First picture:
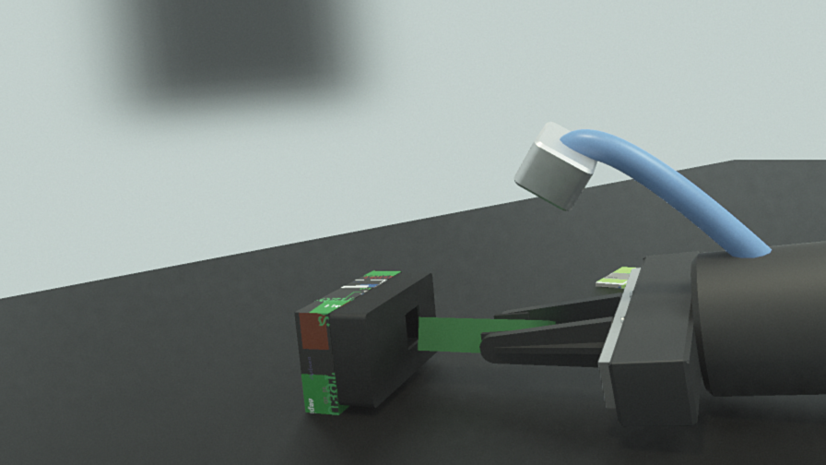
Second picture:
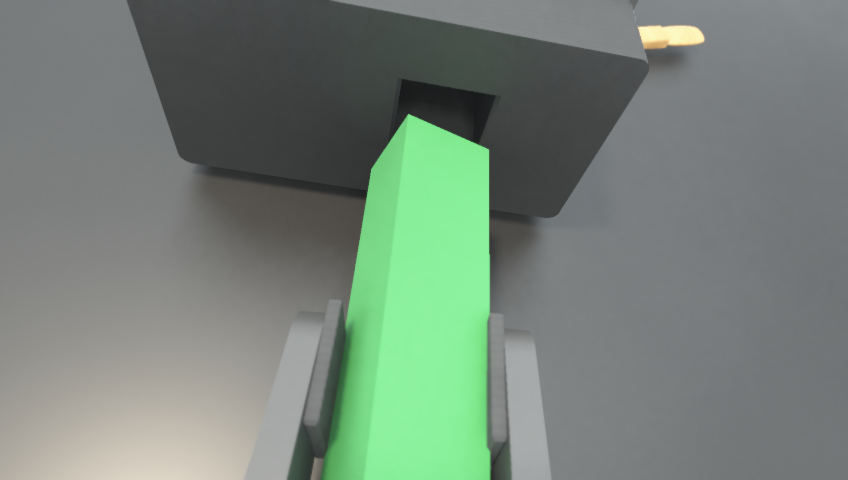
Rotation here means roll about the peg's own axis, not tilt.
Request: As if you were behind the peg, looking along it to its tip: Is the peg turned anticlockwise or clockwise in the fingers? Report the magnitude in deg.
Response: Clockwise, 25°

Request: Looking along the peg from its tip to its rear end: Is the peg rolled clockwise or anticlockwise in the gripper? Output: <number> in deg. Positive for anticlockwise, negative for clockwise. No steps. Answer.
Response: 25

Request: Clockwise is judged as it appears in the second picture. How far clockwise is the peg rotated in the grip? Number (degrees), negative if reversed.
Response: 25

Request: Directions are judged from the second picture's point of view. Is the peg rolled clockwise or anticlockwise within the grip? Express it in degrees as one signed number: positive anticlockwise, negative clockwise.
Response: -25
